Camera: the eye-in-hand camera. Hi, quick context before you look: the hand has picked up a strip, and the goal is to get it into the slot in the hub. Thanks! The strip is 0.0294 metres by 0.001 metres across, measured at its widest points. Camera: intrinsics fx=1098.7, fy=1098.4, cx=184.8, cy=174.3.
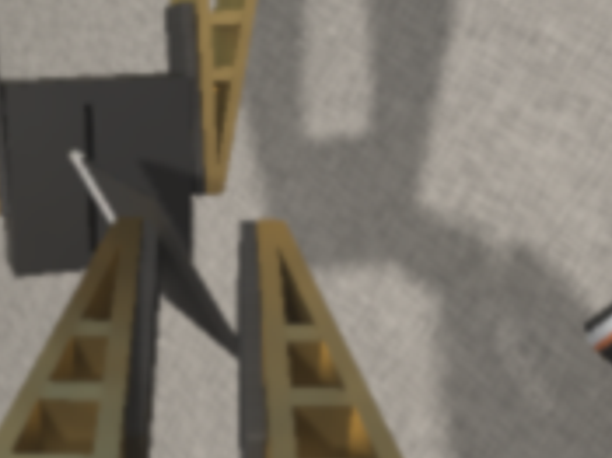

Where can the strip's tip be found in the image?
(108, 218)

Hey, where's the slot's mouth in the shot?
(92, 179)

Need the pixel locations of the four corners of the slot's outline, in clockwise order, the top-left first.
(84, 105), (93, 104), (99, 251), (90, 252)

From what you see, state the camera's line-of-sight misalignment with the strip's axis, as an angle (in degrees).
18

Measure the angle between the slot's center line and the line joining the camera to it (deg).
14

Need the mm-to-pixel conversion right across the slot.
4.9

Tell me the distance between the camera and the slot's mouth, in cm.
22.3 cm

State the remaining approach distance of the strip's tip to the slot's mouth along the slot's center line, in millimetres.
Hard to tell from nearly end-on: probably 19 to 42 mm. A look from the side would help.

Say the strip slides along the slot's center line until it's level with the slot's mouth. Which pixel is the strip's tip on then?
(82, 193)

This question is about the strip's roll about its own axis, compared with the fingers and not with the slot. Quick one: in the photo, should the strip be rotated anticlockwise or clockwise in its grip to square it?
It should be rotated clockwise in its grip.

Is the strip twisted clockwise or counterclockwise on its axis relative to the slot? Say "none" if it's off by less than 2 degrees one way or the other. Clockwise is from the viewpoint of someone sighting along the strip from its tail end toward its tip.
Counterclockwise

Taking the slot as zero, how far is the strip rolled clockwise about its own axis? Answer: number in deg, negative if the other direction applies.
-28

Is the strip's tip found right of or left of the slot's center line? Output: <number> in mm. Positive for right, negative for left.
-2.1

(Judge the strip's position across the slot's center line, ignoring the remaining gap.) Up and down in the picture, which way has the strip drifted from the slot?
Down

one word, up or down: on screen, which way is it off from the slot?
down

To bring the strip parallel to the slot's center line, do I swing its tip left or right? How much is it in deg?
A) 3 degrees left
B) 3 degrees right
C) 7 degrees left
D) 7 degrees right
B
